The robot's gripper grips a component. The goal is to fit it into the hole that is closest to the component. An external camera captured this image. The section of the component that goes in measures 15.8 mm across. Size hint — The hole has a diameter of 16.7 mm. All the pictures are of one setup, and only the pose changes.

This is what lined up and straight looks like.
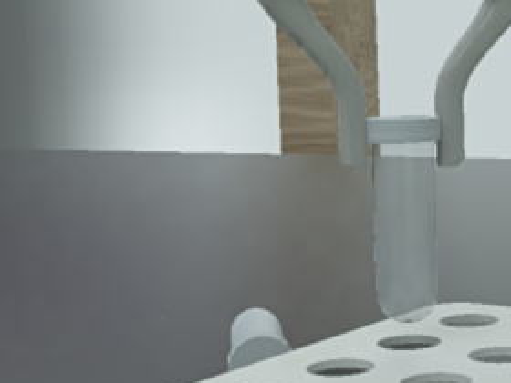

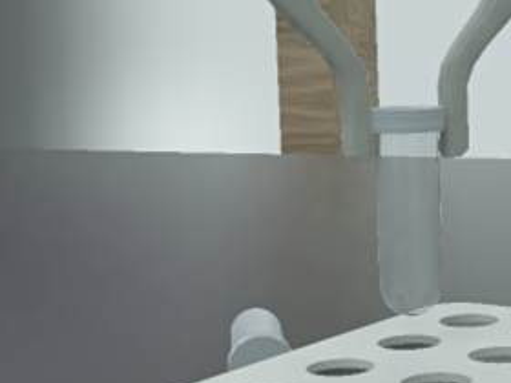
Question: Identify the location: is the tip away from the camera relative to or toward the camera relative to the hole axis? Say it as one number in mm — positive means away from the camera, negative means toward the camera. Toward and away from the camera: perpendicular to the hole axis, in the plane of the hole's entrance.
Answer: -5
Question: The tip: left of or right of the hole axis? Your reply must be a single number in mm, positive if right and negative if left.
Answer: 1
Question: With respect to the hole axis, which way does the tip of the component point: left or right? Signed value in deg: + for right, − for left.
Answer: 0
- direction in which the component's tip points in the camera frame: [0.02, 0.99, 0.11]

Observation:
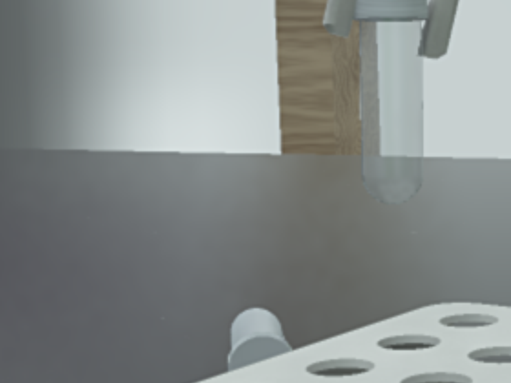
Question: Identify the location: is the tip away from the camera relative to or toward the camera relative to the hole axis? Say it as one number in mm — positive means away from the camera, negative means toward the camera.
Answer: 1
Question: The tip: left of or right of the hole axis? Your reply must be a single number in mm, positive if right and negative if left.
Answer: -3
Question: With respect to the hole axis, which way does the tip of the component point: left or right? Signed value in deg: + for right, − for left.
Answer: -1
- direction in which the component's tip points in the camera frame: [0.01, 1.00, 0.05]

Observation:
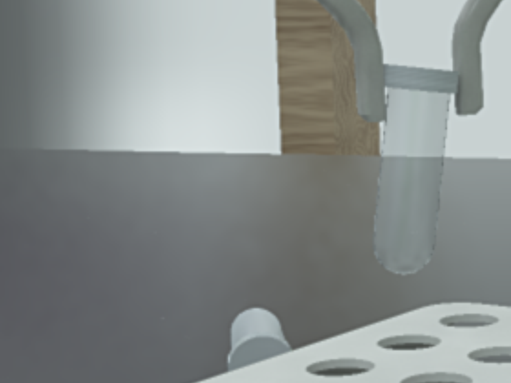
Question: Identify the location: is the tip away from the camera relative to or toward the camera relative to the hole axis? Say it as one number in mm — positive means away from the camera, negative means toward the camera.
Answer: -1
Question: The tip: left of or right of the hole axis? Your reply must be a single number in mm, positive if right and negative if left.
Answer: -1
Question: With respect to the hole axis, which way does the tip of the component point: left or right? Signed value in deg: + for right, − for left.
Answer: -7
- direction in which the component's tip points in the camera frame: [-0.10, 0.99, 0.06]

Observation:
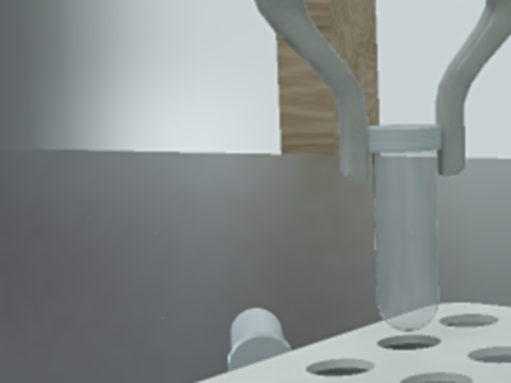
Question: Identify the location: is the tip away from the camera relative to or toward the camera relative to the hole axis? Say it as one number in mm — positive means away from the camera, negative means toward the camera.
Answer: 0
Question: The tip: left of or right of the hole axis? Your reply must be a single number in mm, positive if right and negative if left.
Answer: 0
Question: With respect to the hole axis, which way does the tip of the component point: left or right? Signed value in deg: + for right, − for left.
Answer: 0
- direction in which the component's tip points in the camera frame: [0.02, 0.99, 0.11]

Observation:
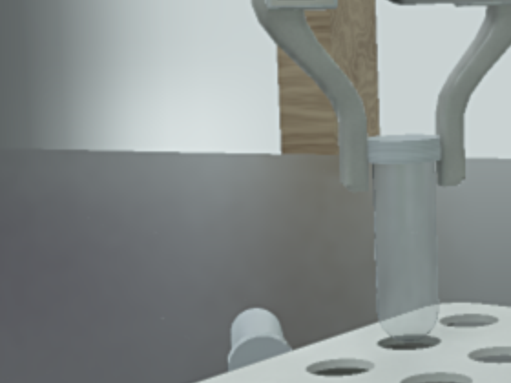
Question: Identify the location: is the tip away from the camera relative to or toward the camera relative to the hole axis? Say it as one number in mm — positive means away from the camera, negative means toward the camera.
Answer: 0
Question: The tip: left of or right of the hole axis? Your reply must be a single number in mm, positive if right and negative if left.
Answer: 0
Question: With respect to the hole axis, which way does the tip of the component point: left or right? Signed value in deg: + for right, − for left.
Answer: 0
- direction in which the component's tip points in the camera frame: [0.02, 0.99, 0.11]

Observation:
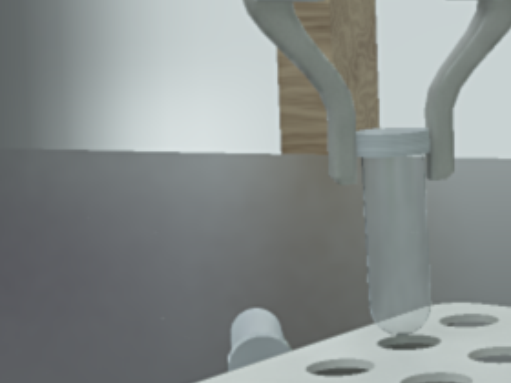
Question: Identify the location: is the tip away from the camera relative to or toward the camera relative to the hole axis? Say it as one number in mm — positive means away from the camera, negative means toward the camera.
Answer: 0
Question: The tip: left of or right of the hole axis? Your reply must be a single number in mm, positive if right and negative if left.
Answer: -2
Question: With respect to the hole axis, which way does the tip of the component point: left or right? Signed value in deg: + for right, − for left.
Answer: 1
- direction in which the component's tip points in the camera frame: [0.04, 0.99, 0.11]
